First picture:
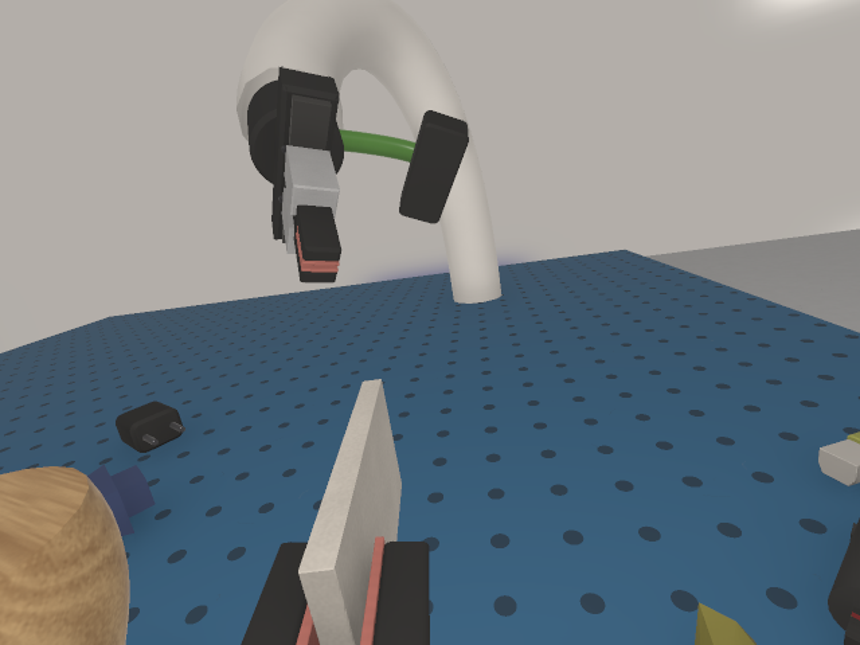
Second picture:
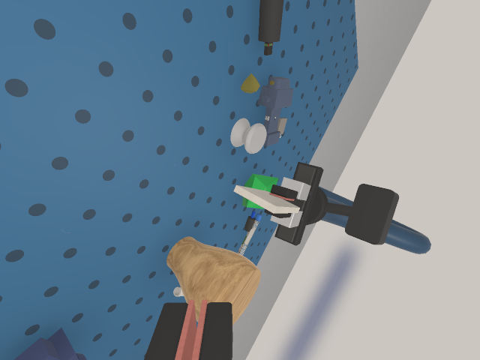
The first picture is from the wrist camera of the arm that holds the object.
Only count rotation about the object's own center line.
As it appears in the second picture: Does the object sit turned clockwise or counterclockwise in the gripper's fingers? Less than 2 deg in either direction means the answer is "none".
clockwise
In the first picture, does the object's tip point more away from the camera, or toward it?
away
